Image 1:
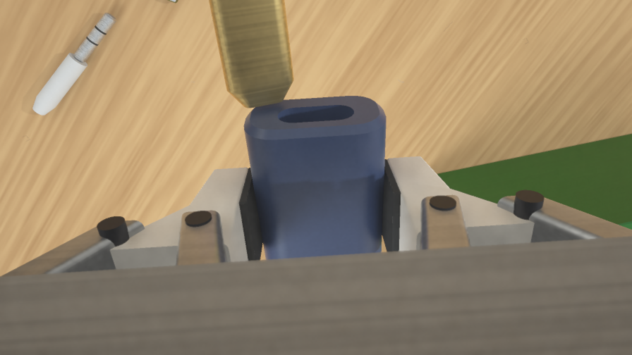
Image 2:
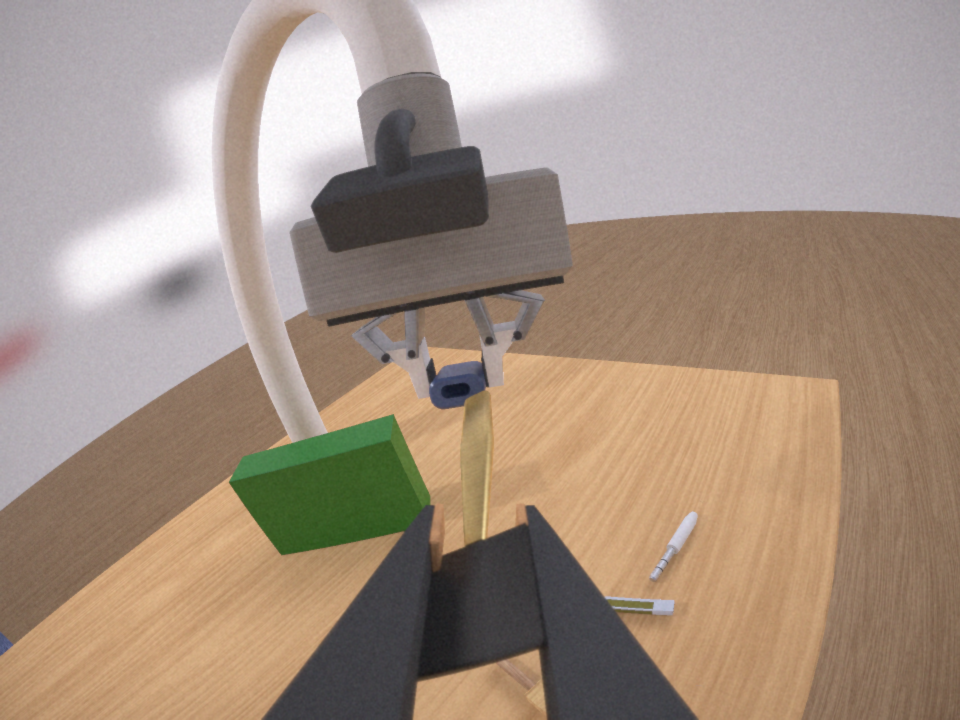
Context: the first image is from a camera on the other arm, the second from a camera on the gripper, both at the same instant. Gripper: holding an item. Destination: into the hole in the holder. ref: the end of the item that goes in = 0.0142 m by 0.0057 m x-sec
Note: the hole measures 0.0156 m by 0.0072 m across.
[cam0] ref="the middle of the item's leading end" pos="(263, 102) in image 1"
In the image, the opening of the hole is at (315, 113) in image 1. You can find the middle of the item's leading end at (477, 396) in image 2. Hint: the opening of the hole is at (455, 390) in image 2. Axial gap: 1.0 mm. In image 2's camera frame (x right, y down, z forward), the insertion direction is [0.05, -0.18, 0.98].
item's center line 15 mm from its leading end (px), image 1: (252, 29)
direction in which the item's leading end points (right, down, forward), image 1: [0.09, 0.87, 0.49]
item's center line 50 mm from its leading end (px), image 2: (477, 437)
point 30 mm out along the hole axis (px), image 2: (448, 407)
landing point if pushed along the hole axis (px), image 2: (477, 396)
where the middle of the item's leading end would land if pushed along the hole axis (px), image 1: (264, 107)
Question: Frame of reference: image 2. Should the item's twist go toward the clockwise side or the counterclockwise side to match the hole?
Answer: clockwise
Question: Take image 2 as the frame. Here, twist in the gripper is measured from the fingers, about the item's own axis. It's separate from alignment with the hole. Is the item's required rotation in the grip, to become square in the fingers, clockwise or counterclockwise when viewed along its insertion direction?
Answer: Clockwise
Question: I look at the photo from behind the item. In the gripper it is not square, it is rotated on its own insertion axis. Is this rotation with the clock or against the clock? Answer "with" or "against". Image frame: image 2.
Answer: against
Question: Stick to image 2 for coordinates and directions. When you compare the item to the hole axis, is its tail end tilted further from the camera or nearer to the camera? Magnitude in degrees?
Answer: further, 3°
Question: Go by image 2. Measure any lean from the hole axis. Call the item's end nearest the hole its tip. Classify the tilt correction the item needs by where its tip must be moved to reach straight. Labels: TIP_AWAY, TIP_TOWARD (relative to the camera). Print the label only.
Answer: TIP_AWAY
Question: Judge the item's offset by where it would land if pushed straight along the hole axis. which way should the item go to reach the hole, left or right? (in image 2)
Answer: left
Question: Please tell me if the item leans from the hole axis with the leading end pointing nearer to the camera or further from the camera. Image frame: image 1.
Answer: nearer
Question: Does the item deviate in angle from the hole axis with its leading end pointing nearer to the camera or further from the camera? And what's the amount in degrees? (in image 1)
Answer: nearer, 5°
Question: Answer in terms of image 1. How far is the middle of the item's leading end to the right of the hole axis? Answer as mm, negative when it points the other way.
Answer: -10.5
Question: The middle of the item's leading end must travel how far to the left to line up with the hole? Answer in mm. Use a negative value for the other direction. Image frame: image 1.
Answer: -10.5
